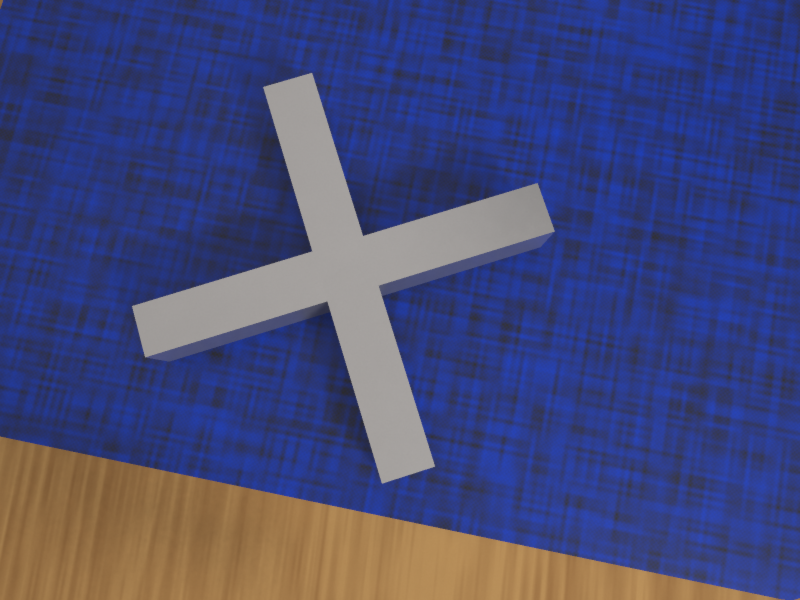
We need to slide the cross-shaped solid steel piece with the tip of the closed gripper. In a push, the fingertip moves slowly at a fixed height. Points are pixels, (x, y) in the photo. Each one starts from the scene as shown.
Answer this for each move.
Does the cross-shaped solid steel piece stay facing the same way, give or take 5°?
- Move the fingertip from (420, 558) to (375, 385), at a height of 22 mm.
Yes.
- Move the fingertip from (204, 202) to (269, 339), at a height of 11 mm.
No.
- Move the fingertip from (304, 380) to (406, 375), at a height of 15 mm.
No.
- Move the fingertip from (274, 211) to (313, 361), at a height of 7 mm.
No.
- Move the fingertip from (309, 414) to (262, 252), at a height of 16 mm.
No.
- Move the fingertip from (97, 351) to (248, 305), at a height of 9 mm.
Yes.
